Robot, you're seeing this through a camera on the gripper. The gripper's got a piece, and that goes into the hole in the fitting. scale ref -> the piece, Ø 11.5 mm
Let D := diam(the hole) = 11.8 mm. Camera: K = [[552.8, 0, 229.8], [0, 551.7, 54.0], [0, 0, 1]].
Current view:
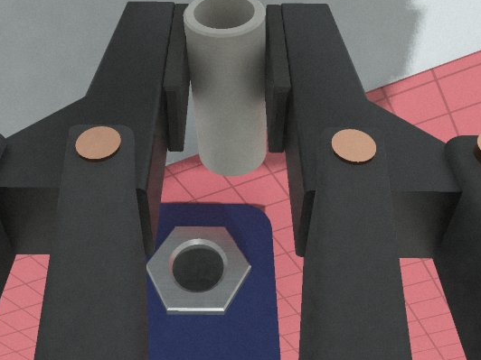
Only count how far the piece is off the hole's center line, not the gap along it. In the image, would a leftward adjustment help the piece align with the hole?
Yes
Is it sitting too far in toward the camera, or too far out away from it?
Too far in toward the camera
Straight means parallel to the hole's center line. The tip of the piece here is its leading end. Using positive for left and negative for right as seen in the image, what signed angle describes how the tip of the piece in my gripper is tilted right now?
-3°
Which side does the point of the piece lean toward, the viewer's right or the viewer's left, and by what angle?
The viewer's right, 3°
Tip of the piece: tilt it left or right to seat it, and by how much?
Left by 3°
